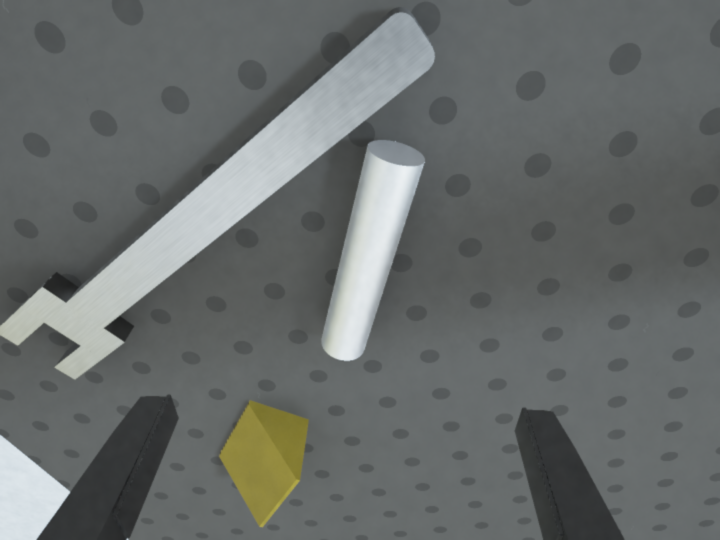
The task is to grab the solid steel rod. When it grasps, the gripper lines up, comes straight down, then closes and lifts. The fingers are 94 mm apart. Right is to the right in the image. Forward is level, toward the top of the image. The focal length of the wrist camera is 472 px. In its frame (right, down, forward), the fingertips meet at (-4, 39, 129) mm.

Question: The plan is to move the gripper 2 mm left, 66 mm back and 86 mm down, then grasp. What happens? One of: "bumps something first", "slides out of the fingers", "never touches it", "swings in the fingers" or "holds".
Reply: never touches it

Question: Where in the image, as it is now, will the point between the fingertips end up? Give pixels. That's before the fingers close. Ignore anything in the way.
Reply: (353, 352)

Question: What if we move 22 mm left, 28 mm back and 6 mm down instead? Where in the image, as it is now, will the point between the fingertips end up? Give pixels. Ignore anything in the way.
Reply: (278, 451)

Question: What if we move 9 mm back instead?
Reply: (345, 432)

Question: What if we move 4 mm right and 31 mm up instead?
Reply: (354, 529)

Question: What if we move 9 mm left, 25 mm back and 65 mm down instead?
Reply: (334, 319)

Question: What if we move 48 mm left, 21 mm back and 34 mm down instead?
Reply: (220, 366)

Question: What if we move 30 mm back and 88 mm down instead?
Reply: (358, 294)

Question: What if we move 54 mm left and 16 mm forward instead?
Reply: (134, 367)
